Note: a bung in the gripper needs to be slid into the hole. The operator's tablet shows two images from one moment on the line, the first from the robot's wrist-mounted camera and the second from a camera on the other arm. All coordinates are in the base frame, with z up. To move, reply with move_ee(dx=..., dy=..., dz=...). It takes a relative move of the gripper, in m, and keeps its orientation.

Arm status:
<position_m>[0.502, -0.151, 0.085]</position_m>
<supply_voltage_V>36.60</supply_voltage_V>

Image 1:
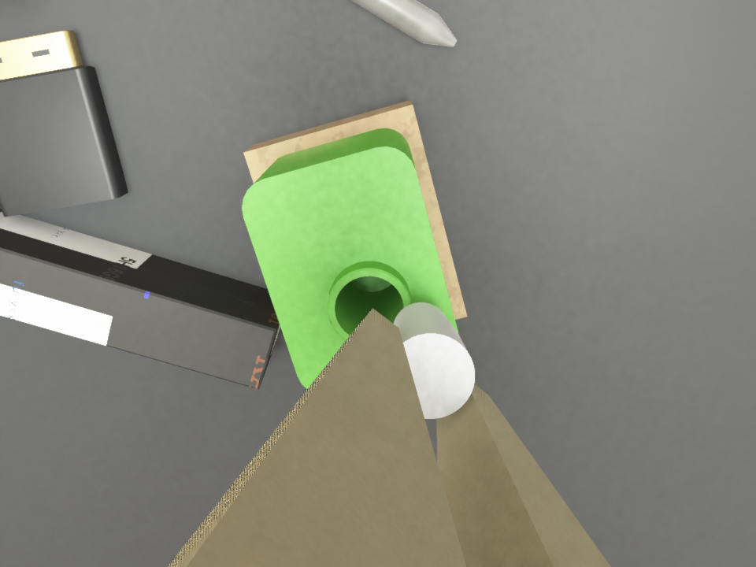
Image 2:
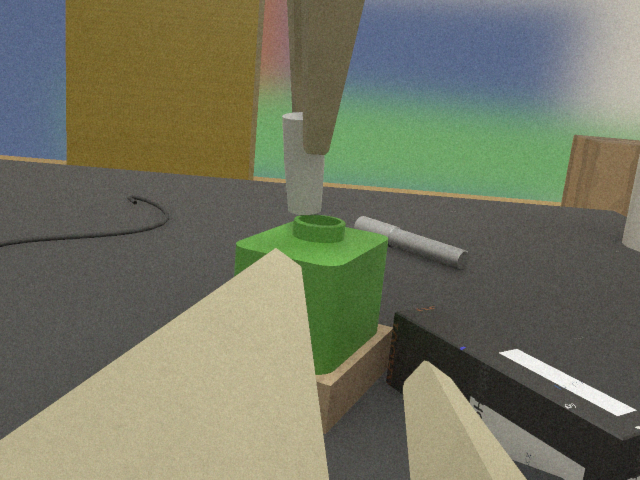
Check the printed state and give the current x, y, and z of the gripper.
[0.502, -0.151, 0.085]
